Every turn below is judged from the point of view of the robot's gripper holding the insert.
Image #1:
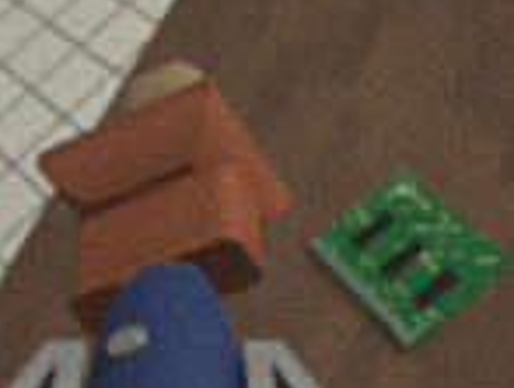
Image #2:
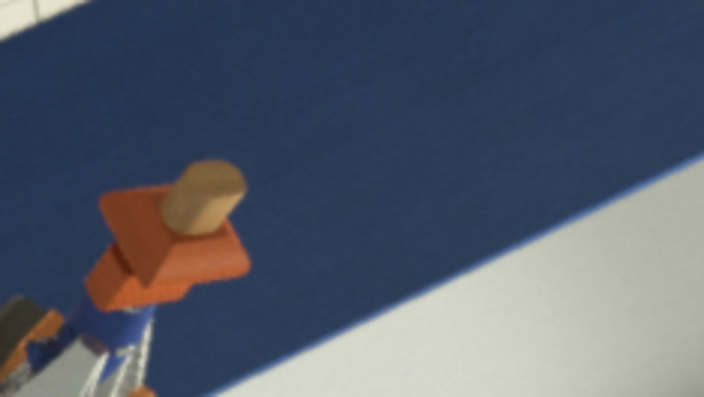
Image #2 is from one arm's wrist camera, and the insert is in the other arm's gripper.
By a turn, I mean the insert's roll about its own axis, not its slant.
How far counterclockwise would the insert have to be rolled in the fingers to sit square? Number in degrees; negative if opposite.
-29.9
